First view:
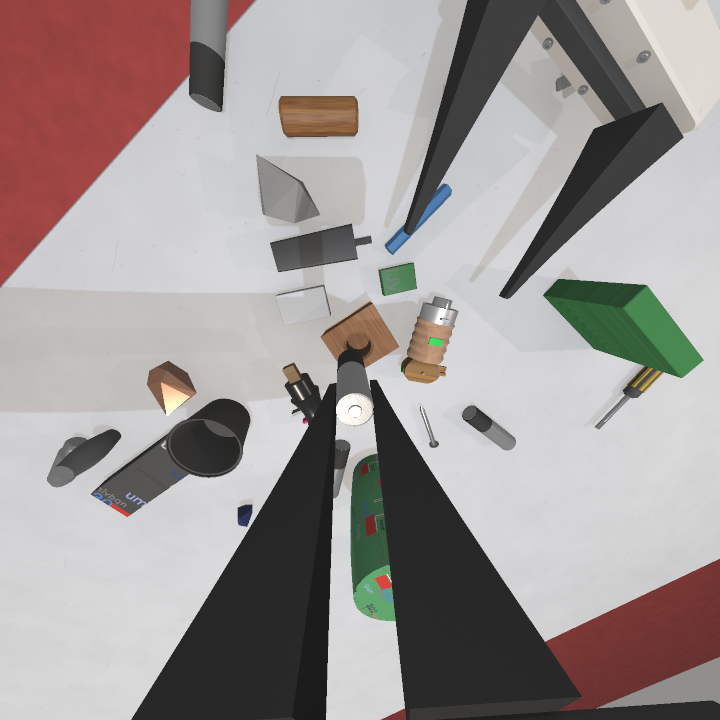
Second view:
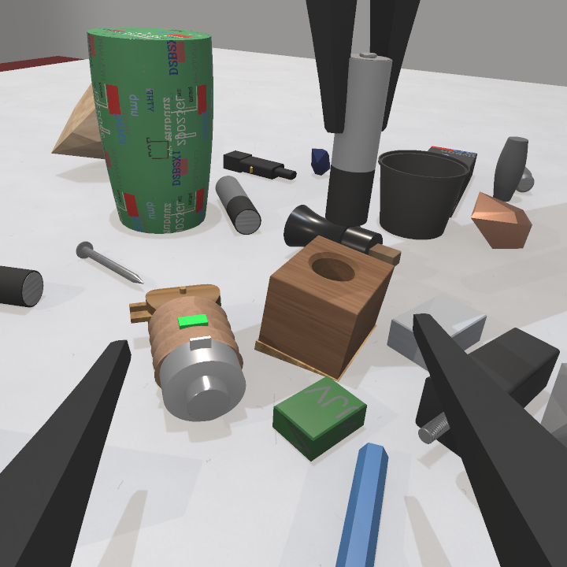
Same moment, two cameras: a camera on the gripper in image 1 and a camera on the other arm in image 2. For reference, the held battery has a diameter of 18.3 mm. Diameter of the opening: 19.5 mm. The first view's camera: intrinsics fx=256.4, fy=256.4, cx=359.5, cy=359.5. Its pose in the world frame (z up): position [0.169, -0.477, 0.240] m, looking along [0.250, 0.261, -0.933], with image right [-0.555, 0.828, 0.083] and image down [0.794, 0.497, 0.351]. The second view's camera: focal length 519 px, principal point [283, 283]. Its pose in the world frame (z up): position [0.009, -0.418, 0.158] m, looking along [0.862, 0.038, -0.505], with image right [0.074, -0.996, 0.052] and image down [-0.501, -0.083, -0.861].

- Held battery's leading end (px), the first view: [350, 361]
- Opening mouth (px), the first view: [358, 346]
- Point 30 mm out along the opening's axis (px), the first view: [359, 354]
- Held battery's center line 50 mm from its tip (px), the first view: [353, 395]
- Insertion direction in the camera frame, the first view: [-0.01, -0.25, 0.97]
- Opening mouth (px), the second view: [334, 266]
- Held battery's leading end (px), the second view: [345, 218]
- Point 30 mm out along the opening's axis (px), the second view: [350, 204]
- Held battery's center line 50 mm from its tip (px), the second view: [362, 99]
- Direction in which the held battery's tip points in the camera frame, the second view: [-0.07, 0.86, 0.50]
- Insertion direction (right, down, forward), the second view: [-0.17, 0.82, 0.55]
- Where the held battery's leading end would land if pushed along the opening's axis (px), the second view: [336, 255]
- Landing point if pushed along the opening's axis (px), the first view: [351, 355]

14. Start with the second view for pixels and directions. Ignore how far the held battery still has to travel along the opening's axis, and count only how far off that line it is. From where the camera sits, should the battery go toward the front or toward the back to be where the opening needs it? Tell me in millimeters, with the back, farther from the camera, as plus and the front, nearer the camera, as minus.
-10 mm

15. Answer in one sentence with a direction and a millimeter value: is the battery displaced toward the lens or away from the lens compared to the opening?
It is displaced 10 mm away from the lens.

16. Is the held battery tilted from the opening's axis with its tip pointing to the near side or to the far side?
Near side

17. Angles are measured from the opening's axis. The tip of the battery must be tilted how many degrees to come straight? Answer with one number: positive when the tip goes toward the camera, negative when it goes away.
-3°

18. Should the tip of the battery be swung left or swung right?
It should be swung left.

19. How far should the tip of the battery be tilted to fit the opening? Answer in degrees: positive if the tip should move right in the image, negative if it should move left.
-6°

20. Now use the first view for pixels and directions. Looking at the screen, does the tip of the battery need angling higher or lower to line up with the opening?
Lower

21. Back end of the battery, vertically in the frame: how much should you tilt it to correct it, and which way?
6°, up
